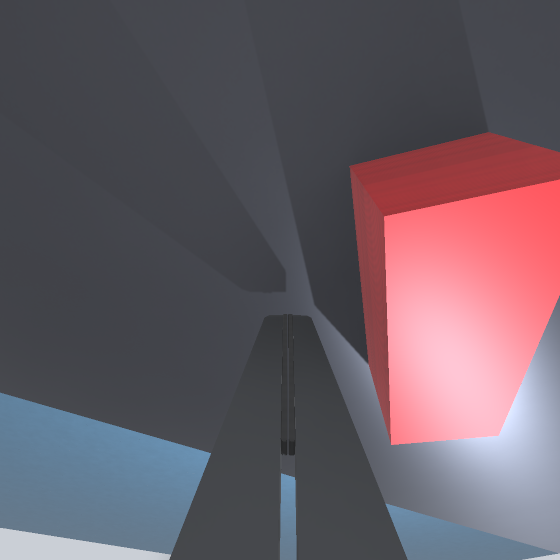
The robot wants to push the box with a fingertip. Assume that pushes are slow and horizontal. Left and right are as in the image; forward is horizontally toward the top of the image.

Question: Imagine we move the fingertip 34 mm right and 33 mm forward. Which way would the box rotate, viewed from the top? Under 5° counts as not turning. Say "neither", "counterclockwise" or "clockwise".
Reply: clockwise

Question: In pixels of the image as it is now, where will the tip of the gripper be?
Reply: [424, 230]

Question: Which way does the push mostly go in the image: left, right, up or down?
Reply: right

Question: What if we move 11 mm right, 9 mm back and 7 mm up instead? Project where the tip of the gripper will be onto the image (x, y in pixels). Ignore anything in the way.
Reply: [322, 356]

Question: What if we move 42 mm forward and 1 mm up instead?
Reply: [290, 196]
